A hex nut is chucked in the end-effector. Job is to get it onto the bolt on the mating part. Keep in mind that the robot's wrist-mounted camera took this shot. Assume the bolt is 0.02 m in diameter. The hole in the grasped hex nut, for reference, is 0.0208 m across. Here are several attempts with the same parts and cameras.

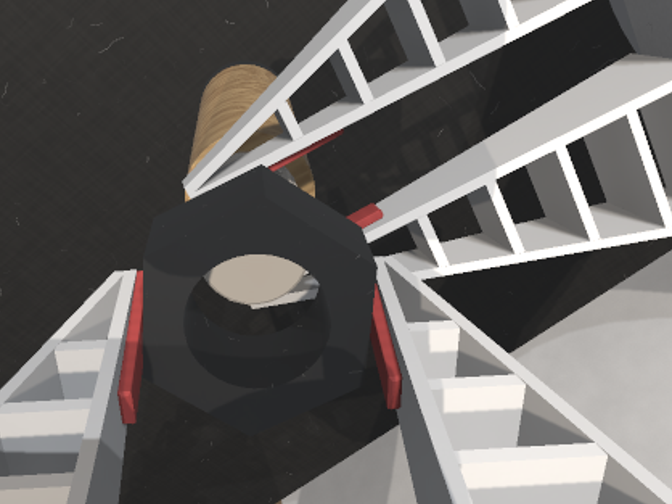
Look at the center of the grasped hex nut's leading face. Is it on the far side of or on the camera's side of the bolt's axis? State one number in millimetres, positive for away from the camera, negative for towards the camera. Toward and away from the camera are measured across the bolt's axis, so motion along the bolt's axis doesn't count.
0.0
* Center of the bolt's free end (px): [253, 253]

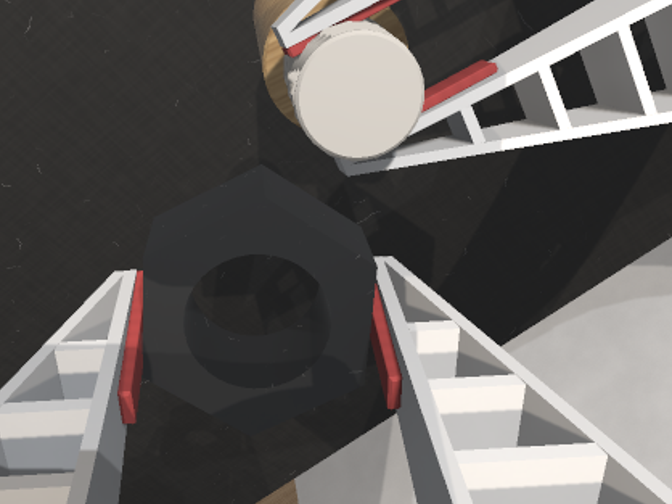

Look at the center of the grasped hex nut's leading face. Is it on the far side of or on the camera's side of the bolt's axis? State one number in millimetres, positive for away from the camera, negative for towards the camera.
23.2
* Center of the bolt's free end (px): [360, 97]

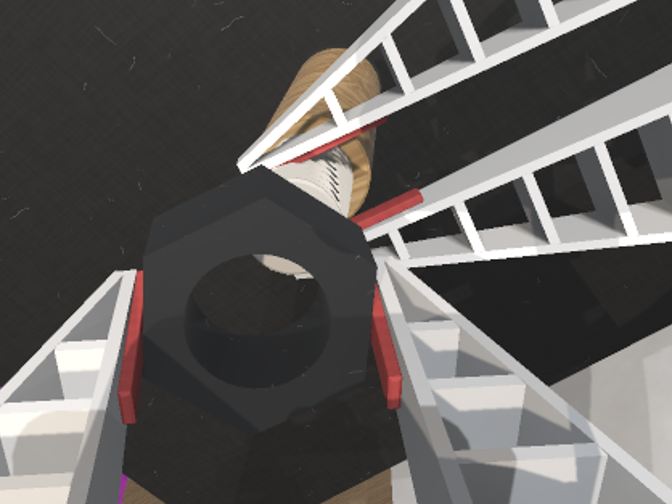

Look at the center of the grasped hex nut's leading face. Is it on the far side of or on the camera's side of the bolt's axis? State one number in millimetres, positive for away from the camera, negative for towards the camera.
-0.6
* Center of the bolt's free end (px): [291, 228]

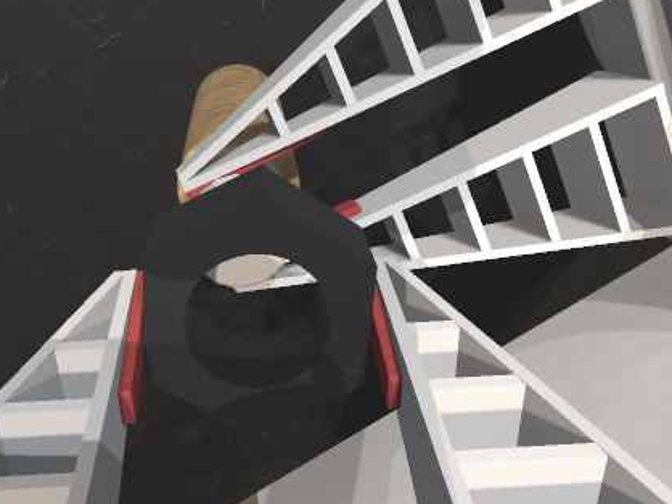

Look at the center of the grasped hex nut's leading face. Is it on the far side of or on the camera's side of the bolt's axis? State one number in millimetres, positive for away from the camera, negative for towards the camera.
-1.8
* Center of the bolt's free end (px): [239, 240]
